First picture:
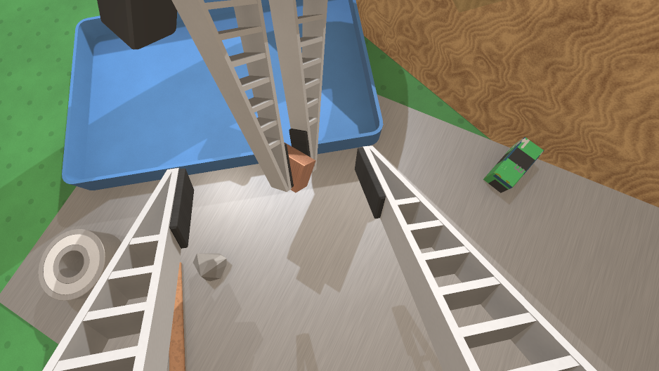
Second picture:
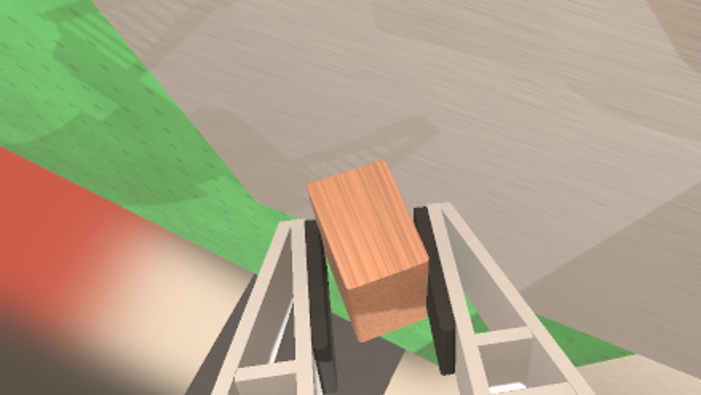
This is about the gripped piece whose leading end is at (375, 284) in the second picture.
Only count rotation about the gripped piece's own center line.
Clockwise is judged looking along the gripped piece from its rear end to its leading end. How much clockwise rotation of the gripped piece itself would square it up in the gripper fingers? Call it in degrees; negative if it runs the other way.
+13
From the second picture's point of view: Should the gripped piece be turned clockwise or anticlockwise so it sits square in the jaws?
Clockwise
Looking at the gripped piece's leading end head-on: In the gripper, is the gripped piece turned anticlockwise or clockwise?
Clockwise
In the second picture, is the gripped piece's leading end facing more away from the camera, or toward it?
Away
